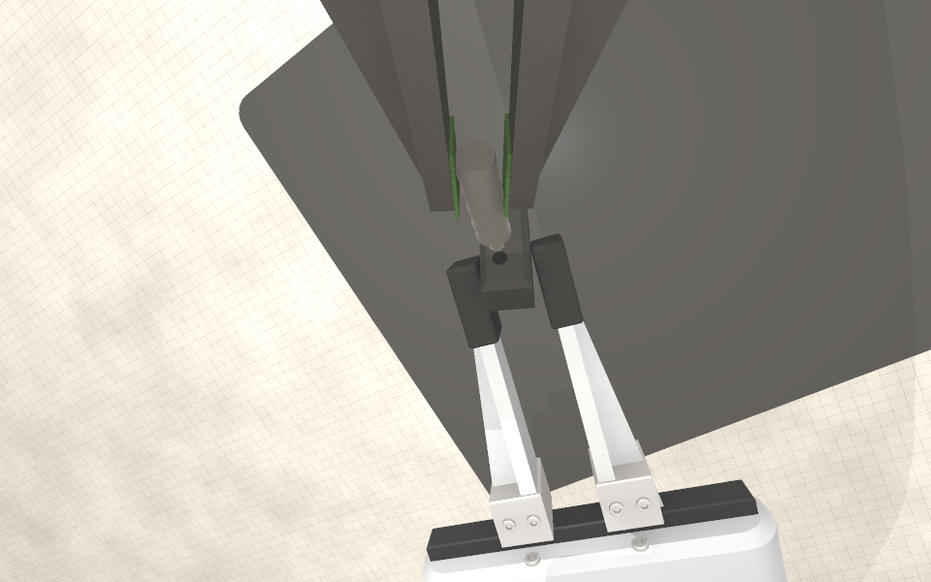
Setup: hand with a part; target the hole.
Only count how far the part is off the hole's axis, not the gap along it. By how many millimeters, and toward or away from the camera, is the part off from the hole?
2.6 mm toward the camera.
